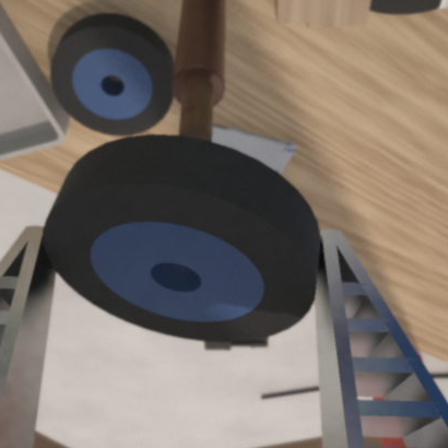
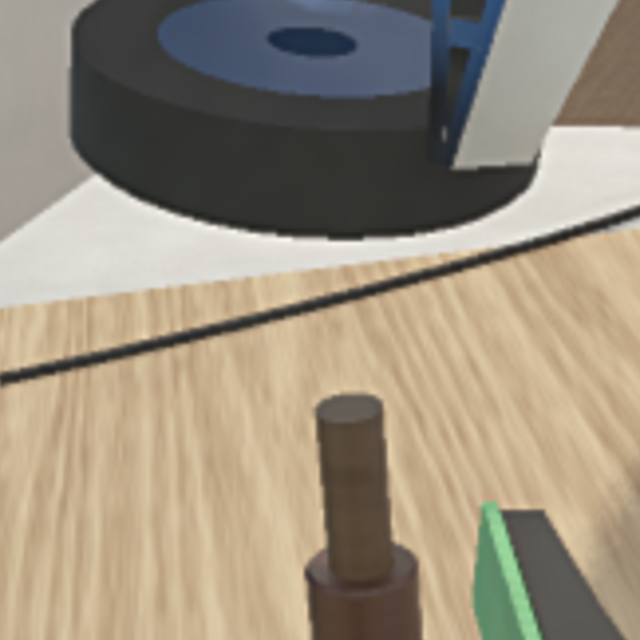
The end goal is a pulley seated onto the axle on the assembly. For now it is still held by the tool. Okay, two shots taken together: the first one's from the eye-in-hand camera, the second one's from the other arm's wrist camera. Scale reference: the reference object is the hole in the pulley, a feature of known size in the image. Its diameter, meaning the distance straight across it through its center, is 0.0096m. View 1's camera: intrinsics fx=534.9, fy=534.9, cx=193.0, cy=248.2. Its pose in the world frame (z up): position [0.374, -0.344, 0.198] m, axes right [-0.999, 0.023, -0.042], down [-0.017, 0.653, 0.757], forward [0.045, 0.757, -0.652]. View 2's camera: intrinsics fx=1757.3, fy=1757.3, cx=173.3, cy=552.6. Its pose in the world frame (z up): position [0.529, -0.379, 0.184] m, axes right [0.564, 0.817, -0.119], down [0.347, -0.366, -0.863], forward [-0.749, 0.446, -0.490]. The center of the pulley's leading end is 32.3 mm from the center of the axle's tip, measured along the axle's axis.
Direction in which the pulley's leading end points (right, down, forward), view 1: [0.21, -0.80, 0.56]
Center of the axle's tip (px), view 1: (195, 140)

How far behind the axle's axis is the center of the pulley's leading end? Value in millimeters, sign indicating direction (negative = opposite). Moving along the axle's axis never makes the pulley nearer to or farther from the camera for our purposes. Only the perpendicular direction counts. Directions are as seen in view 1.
-3.4

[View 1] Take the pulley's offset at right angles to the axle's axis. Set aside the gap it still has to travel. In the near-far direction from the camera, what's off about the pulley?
It's too near the camera.
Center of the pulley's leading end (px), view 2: (302, 145)

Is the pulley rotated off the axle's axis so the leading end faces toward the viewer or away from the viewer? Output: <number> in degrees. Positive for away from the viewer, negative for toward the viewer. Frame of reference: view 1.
-6
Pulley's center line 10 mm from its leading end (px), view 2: (311, 53)
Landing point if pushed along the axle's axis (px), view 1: (195, 128)
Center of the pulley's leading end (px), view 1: (188, 229)
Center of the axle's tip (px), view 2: (348, 407)
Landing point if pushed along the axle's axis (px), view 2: (325, 416)
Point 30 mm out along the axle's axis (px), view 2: (329, 158)
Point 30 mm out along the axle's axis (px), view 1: (189, 232)

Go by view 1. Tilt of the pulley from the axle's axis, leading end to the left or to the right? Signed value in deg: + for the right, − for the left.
+9

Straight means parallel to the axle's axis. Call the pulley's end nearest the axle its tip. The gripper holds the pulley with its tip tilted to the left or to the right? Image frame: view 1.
The tip is tilted to the right.

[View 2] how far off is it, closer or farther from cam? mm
closer, 1.9 mm

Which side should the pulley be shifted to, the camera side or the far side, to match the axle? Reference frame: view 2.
The far side, 1.9 mm.

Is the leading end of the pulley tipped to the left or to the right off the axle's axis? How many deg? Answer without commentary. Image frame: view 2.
10 deg left

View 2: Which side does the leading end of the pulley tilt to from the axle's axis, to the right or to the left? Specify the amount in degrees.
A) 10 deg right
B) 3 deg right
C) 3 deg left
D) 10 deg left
D
